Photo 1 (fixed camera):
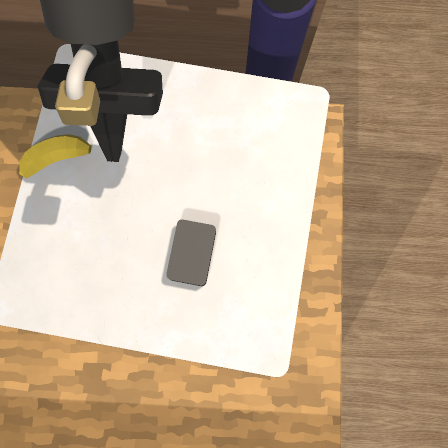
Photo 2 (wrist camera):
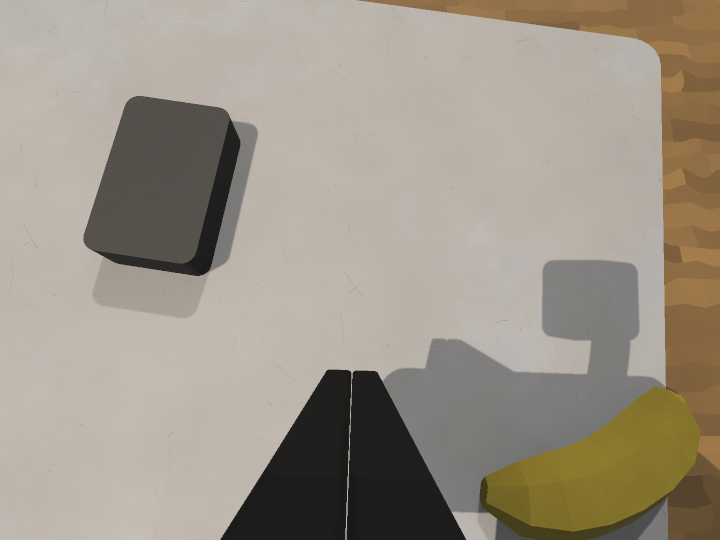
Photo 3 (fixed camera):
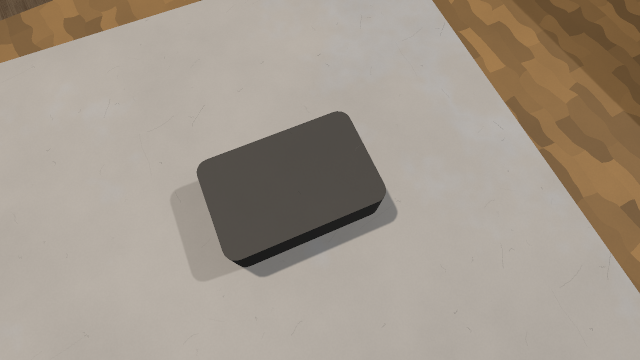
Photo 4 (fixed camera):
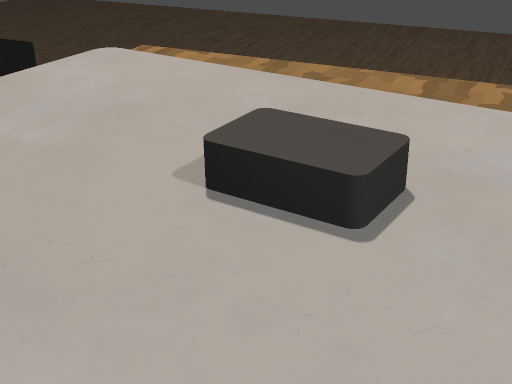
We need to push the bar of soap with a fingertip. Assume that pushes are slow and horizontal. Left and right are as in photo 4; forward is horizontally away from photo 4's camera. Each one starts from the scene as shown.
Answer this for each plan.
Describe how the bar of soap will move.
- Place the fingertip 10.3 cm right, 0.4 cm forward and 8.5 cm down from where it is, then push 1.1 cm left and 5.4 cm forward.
It slides, and turns clockwise by about 35° (seen from above).
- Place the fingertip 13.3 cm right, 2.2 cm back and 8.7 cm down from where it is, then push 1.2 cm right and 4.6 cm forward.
It slides, and turns counterclockwise by about 25° (seen from above).
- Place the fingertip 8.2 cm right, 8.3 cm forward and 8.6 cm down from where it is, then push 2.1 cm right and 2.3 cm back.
It slides along with almost no turn.
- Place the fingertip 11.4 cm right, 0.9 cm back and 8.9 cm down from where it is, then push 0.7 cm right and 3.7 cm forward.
It slides along with almost no turn.
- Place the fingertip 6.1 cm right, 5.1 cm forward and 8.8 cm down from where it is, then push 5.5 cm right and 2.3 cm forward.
It slides, and turns clockwise by about 25° (seen from above).
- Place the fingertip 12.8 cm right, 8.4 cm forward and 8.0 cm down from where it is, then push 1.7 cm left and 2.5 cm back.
It slides, and turns counterclockwise by about 25° (seen from above).
